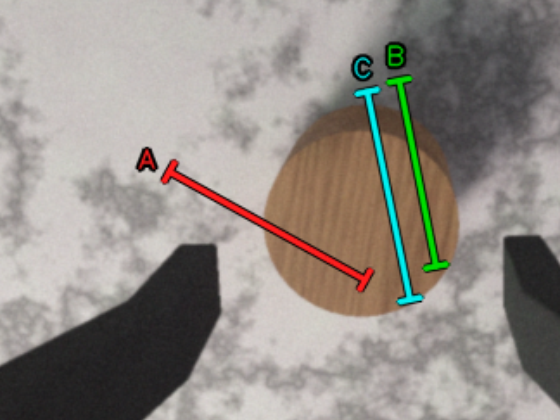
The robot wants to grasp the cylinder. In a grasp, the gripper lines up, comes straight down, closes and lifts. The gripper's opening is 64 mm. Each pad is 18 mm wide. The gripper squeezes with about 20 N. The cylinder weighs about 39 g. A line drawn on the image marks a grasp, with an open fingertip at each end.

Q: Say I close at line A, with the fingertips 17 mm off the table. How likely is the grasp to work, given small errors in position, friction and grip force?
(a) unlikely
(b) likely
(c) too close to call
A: a
